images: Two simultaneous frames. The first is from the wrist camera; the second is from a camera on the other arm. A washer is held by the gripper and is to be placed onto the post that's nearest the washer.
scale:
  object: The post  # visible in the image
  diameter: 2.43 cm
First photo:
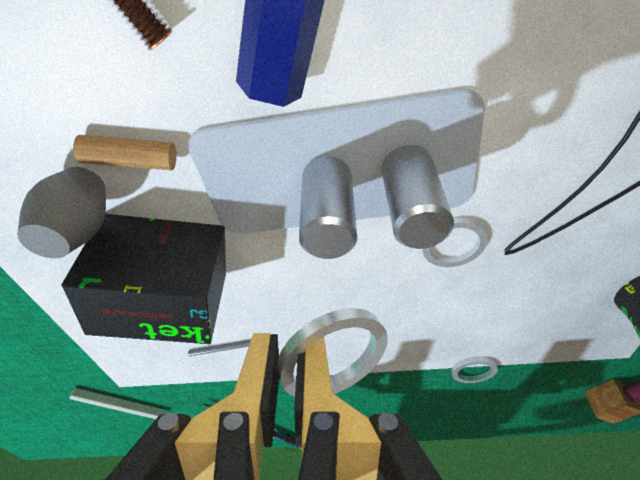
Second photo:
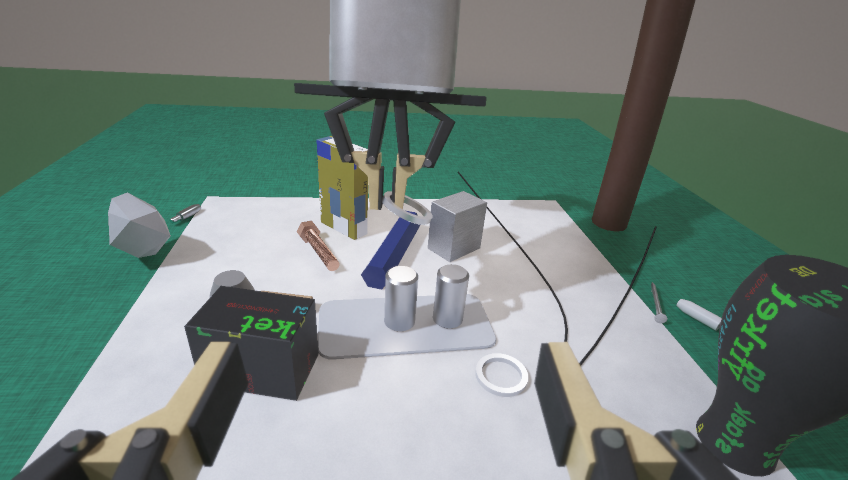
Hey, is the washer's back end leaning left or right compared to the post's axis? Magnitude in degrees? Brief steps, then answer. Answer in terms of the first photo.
Leading end at (330, 350)
10 mm back along its center line: (344, 375)
If it were straight, that would be at (331, 379)
The difference has a component of 12.8 px right
At about 3.34 px/mm, that's 12.8 / 3.34 = 3.8 mm
Its back end leans asin(3.8 / 10) = 22° that way, so its leading end points left
=> right, 22°

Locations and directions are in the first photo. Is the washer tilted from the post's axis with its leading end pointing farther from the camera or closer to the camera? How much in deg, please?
farther, 6°

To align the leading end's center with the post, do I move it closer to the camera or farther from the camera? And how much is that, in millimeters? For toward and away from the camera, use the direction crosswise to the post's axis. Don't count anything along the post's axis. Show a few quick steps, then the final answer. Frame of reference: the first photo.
The first photo: leading end at (330, 350), post at (328, 242)
The second photo: leading end at (405, 210), post at (402, 273)
Let g be the gap along the axis, d the offset away from the first photo's camera, and s the offset to the right in the first photo
s ≈ 0.2 mm
In the first photo it looks 34.2 mm out along the axis: 0.7 g + 0.71 d = 34.2
In the second photo it looks 42.8 mm out along the axis: 0.82 g - 0.57 d + 0.01 s = 42.8
Solving: g = 50.8 mm, d = -2.0 mm
=> farther, 2.0 mm
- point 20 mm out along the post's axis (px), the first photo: (328, 279)
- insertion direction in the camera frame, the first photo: [0.00, -0.70, 0.72]
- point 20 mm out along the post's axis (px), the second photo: (403, 250)
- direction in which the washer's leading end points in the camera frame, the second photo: [-0.44, 0.83, 0.35]
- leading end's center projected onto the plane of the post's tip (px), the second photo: (402, 272)
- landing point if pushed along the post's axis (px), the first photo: (328, 238)
